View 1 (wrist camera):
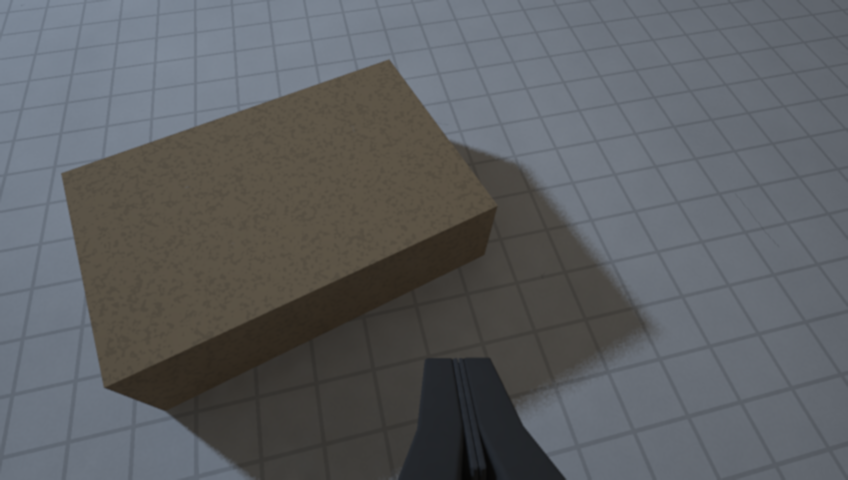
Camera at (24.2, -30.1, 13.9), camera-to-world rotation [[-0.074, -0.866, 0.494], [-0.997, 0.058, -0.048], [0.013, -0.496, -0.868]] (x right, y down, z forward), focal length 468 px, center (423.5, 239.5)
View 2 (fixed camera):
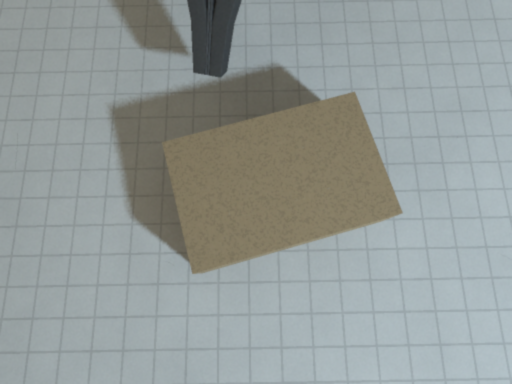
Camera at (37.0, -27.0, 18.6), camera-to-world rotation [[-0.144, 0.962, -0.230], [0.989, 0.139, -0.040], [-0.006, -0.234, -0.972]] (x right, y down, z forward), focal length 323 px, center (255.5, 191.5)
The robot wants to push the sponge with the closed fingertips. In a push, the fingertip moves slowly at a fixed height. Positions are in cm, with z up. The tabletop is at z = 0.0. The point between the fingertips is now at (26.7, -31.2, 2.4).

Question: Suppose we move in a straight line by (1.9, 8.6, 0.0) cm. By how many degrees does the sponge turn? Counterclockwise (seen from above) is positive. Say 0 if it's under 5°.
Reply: -17

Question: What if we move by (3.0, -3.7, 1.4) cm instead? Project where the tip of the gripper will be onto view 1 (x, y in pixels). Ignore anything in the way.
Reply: (595, 241)

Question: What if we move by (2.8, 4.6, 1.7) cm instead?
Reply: (254, 263)

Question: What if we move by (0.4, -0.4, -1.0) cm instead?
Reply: (467, 381)
